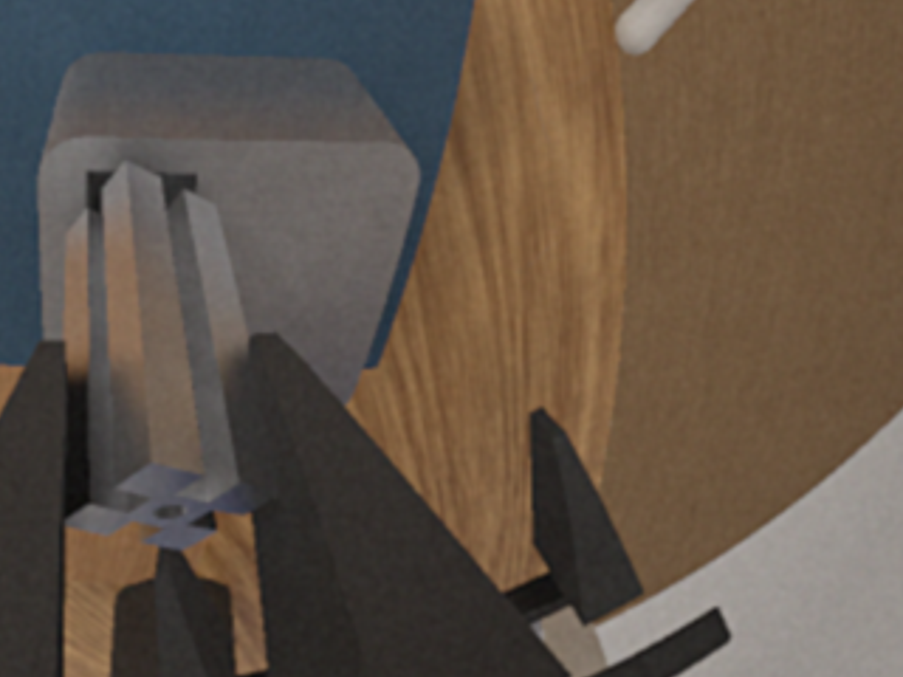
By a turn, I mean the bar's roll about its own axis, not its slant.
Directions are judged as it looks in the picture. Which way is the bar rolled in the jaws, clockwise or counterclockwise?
Clockwise

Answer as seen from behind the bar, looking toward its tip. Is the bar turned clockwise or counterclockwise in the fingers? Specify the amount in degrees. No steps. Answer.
Clockwise, 32 degrees
